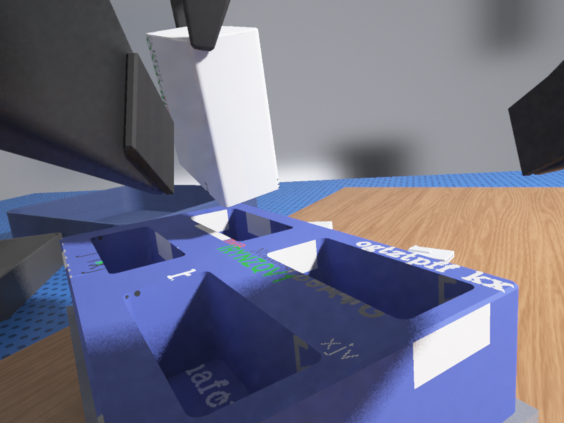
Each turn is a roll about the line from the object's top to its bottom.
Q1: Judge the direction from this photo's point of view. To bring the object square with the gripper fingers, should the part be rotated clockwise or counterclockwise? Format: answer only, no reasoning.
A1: clockwise
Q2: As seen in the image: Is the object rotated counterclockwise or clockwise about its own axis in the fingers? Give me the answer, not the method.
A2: counterclockwise
